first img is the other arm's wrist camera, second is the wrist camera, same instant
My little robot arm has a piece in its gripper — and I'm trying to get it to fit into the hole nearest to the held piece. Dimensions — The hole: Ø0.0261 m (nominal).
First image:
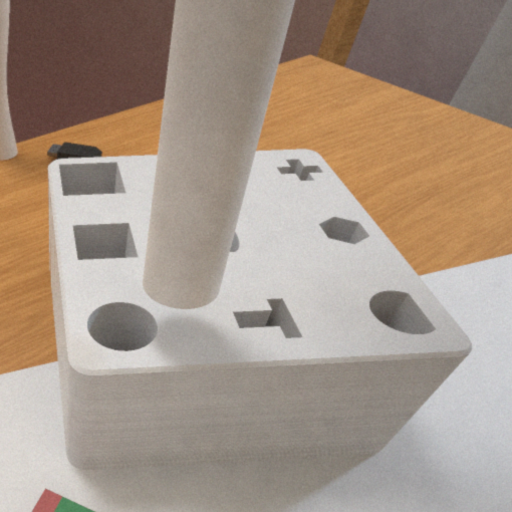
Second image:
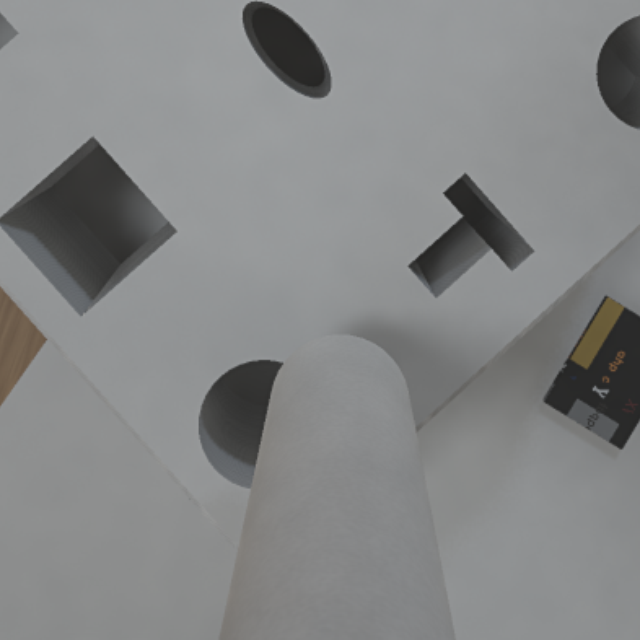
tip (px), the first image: x=180, y=284
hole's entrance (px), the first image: x=122, y=325
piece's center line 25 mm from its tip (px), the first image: x=193, y=217
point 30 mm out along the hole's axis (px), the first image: x=130, y=258
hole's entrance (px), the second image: x=263, y=424
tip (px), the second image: x=339, y=404
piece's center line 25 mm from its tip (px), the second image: x=339, y=453
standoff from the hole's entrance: 19.7 mm
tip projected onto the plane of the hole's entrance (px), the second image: x=336, y=372
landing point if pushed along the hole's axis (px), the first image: x=170, y=326
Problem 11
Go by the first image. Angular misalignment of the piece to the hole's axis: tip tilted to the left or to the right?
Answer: right
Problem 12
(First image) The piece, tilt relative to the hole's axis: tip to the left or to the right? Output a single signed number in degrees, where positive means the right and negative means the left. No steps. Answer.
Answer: 2
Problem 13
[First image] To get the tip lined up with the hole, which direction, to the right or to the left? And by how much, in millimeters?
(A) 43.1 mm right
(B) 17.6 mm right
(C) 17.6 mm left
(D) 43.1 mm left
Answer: C
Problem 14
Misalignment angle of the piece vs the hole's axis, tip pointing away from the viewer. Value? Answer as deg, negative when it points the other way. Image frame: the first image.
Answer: -2
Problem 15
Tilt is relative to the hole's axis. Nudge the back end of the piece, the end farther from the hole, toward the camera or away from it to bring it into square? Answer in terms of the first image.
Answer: Toward the camera
